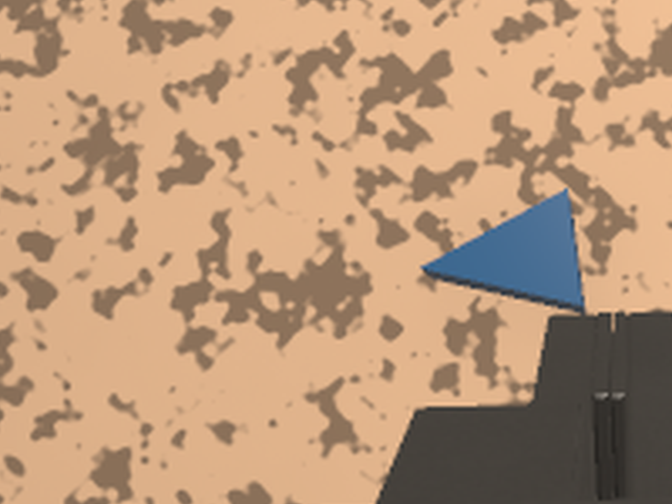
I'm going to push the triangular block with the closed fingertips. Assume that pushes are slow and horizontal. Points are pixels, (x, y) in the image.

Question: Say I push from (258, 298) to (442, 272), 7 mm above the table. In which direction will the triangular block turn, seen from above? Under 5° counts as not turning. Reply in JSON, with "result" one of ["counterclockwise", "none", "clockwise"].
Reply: {"result": "none"}
